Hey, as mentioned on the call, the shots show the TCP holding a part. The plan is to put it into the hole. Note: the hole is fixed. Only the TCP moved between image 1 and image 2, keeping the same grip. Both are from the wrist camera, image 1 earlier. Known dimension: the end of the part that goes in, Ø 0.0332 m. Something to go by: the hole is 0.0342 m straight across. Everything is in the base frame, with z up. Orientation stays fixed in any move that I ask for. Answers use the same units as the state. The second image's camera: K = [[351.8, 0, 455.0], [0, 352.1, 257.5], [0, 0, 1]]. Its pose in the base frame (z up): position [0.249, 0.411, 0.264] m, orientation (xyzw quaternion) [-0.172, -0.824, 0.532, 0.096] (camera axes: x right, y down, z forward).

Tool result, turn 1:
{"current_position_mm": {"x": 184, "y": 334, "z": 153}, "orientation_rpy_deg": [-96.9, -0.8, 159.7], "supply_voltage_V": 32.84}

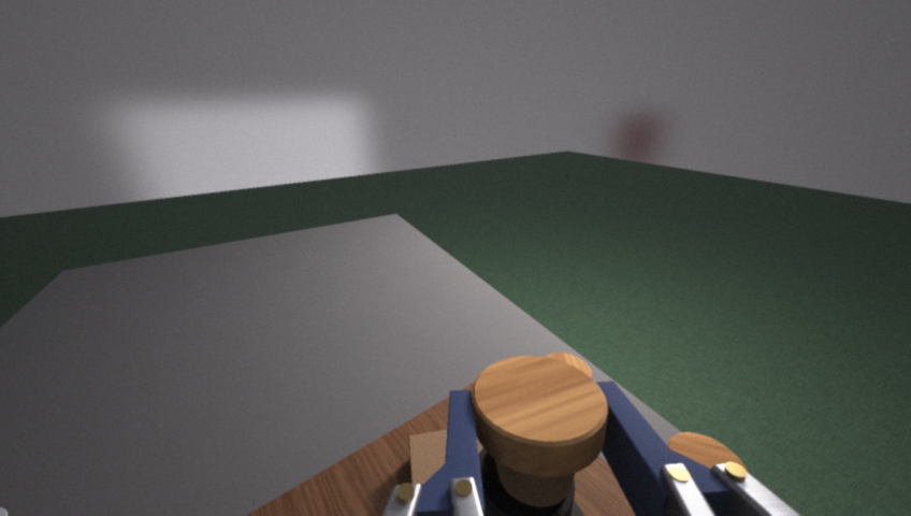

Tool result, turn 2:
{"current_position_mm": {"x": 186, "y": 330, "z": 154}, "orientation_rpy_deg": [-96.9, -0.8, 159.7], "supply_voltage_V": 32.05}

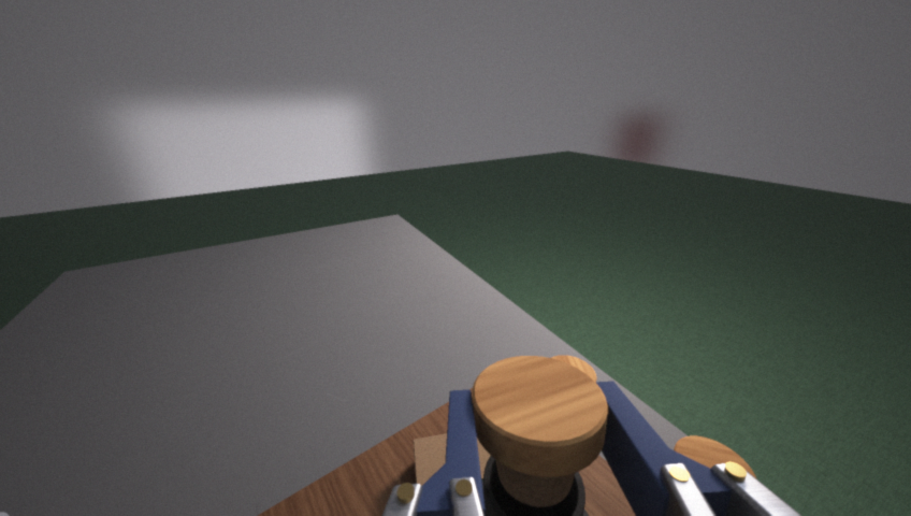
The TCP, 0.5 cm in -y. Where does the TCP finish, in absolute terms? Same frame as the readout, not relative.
{"x": 186, "y": 325, "z": 154}
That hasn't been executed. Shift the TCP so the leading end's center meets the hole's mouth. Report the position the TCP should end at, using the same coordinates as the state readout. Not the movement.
{"x": 186, "y": 330, "z": 148}
